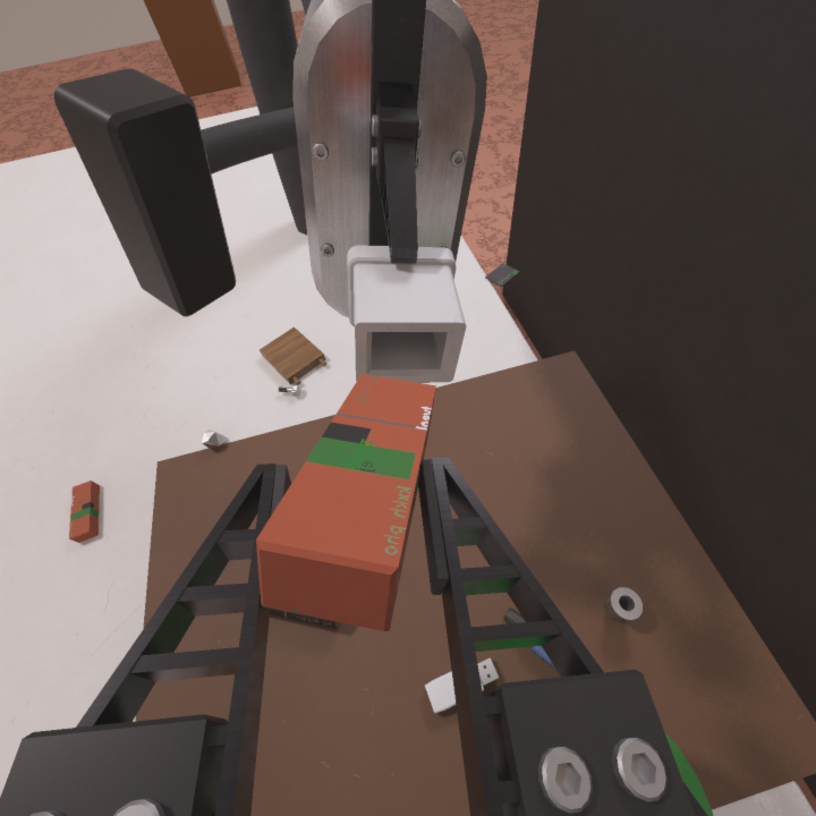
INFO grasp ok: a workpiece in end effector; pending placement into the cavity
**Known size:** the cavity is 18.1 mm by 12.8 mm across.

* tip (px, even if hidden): (396, 401)
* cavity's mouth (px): (408, 355)
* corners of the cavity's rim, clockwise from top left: (371, 335), (448, 335), (440, 372), (371, 373)
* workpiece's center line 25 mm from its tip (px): (371, 465)
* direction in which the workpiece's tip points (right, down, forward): [0.14, -0.45, 0.88]
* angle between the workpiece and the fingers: 28°
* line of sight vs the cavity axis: 45°
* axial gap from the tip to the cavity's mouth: 15.7 mm
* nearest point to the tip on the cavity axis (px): (414, 404)
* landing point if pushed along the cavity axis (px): (391, 350)
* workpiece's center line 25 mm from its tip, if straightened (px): (407, 506)

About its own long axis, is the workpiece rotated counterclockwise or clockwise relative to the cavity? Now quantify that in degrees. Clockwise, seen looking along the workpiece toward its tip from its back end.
clockwise, 1°

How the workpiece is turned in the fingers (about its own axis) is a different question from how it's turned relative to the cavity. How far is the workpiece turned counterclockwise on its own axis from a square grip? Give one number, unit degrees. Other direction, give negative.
-4

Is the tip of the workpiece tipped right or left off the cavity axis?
right

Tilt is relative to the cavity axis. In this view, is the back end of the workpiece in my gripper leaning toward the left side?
Yes

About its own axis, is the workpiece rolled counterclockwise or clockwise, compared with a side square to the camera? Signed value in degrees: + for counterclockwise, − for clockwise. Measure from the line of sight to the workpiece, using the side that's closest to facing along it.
13

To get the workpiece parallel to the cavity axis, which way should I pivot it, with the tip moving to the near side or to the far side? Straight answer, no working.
near side

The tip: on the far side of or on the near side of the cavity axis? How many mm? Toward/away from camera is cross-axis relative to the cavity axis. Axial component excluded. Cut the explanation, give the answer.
near side, 2.1 mm

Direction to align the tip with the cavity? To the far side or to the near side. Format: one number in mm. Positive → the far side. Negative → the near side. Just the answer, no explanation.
2.1

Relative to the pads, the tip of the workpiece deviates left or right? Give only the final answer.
right
